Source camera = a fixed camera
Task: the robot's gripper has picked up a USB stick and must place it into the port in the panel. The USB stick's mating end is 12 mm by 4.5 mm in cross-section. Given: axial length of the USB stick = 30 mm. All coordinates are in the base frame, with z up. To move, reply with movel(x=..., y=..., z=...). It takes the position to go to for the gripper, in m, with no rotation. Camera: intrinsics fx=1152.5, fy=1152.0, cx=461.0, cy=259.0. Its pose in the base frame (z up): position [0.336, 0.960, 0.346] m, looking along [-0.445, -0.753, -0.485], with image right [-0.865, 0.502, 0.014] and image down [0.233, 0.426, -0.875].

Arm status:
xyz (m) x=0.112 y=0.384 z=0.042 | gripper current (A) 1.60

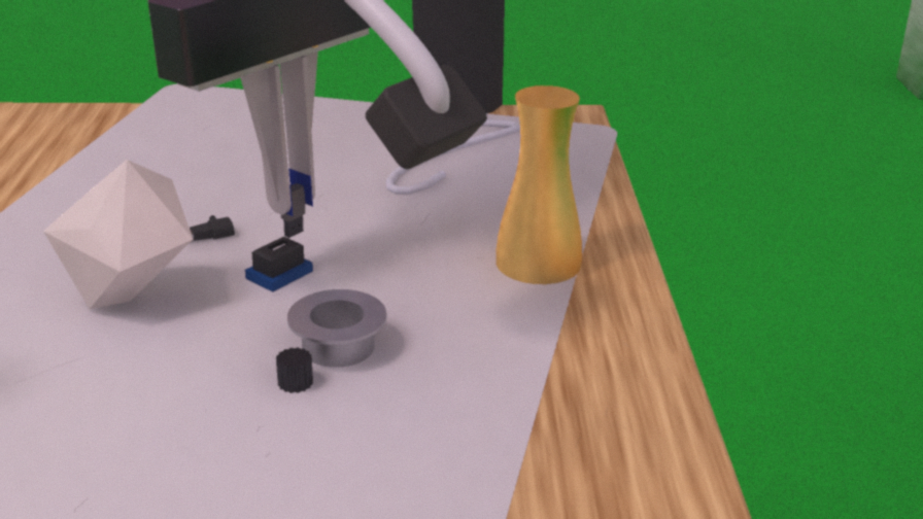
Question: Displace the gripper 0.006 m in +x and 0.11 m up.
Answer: movel(x=0.118, y=0.384, z=0.152)
